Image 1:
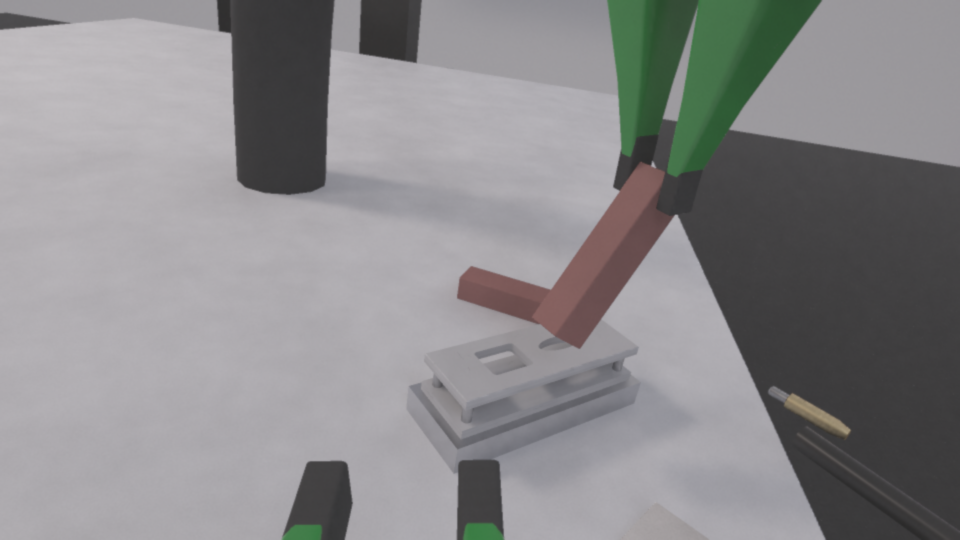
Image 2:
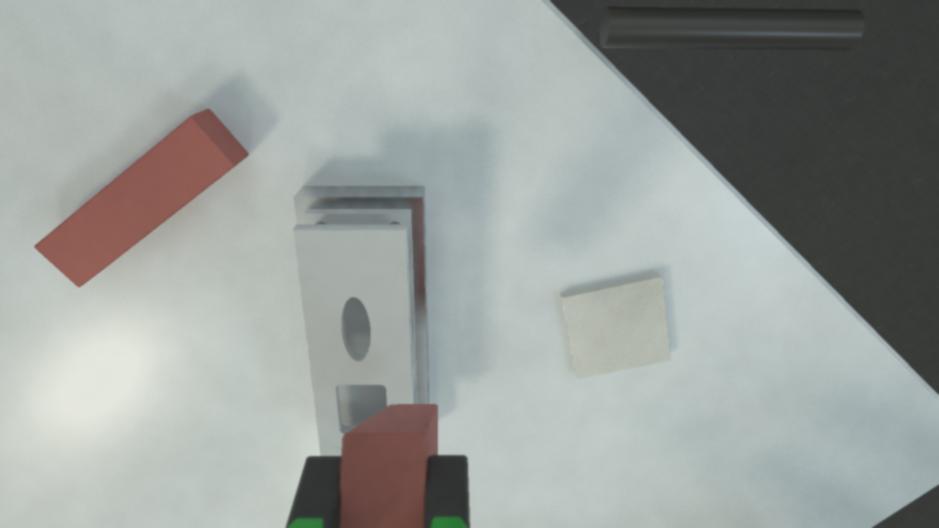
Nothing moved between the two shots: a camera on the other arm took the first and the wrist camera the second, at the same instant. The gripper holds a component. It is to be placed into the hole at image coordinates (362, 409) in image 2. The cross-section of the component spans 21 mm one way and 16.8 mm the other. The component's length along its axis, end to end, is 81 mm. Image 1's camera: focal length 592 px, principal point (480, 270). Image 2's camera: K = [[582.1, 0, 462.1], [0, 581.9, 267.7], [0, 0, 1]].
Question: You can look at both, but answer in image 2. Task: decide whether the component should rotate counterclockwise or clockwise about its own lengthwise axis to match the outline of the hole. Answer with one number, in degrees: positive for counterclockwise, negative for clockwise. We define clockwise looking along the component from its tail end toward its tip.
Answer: 0

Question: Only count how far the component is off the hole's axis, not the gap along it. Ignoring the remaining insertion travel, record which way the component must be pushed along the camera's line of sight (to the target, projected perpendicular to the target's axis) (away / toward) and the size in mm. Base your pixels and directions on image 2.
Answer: Away, 12.3 mm

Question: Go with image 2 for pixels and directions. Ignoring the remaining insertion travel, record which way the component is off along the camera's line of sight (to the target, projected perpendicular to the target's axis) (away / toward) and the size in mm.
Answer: Toward, 12.3 mm

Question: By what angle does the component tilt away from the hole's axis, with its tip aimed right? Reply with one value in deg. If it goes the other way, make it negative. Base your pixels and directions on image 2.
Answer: 6

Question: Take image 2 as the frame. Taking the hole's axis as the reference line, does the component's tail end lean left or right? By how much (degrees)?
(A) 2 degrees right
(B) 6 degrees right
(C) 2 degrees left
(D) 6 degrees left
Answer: D

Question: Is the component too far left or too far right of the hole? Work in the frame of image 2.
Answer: right

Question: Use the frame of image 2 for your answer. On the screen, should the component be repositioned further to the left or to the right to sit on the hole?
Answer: It should be repositioned further to the left.

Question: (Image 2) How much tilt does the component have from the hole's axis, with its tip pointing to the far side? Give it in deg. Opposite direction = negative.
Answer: 33

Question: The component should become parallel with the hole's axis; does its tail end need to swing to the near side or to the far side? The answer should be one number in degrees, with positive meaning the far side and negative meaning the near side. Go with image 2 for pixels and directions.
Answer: 33
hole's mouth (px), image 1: (503, 358)
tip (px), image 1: (555, 333)
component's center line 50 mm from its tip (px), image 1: (622, 239)
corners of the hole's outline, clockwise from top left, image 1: (472, 353), (511, 342), (534, 363), (494, 375)
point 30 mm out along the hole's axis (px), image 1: (513, 304)
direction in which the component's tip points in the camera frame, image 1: [-0.56, 0.82, 0.08]
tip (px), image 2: (413, 436)
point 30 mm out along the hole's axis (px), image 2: (349, 466)
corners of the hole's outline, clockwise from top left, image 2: (334, 384), (385, 384), (388, 433), (339, 434)
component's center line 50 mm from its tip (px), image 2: (398, 461)
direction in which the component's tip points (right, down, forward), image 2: [-0.01, 0.16, 0.99]
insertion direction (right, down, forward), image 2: [-0.02, -0.41, 0.91]
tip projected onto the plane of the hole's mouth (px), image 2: (417, 390)
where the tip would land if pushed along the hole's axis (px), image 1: (545, 379)

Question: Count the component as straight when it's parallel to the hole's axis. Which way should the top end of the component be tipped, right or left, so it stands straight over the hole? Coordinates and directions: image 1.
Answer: It should be tipped left.

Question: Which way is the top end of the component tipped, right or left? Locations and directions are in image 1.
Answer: It's tipped right.
